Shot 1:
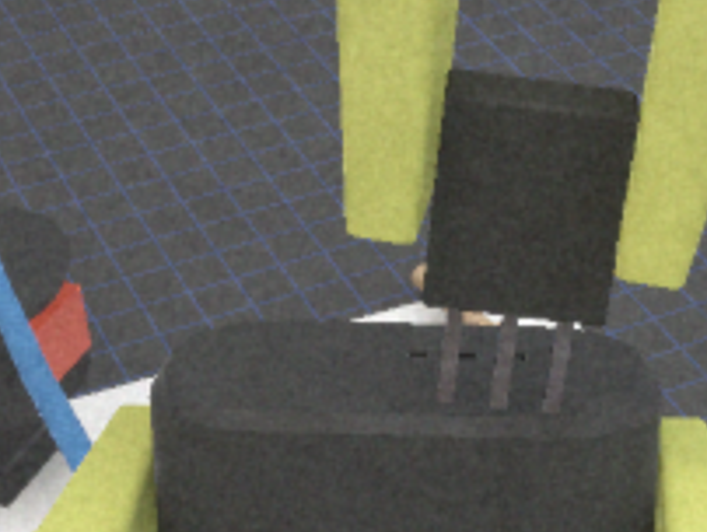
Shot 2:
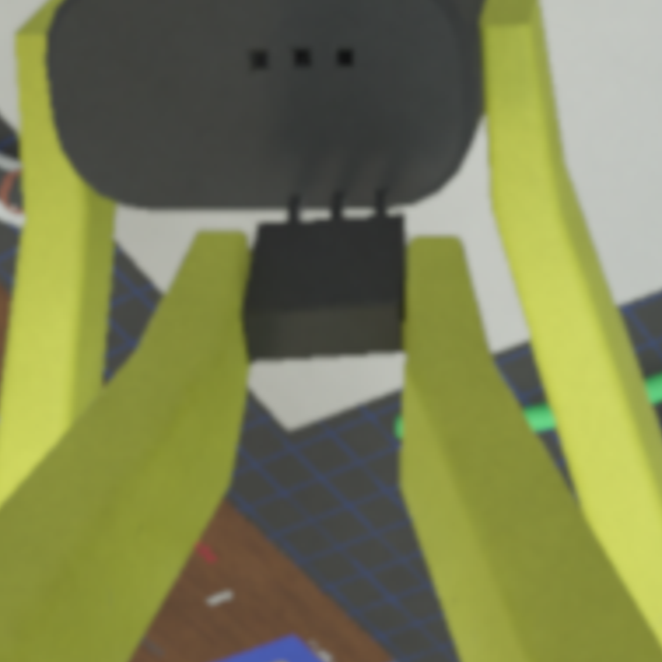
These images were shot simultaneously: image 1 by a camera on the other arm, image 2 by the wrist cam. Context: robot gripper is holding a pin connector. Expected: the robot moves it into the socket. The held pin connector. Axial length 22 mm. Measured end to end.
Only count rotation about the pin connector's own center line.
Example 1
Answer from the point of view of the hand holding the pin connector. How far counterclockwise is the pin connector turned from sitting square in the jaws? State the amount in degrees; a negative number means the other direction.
5.9

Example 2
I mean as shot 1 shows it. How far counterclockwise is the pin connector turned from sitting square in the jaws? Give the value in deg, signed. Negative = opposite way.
5.9

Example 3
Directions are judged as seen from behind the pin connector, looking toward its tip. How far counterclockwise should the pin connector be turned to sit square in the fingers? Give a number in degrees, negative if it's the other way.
-5.9
